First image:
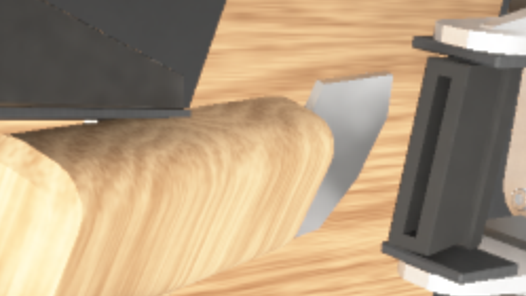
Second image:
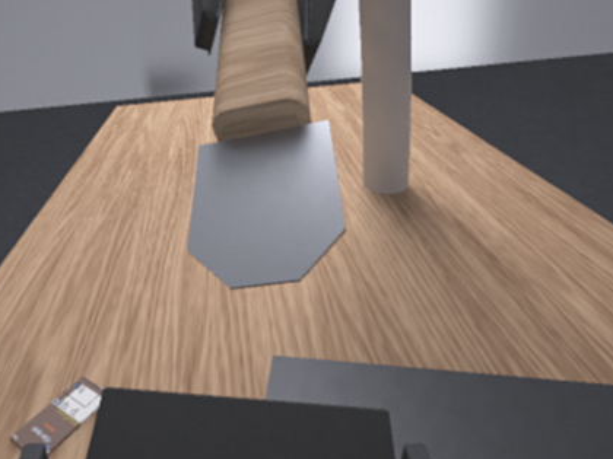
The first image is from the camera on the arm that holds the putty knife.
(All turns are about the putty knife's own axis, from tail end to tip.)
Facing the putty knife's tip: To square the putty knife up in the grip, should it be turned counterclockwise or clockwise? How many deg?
30° clockwise
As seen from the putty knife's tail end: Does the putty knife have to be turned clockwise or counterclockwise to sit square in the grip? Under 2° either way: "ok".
Counterclockwise
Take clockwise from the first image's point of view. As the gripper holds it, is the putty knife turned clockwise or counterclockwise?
Clockwise
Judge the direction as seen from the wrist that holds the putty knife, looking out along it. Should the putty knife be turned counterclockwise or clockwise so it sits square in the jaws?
Counterclockwise
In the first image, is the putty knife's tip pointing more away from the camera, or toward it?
Away
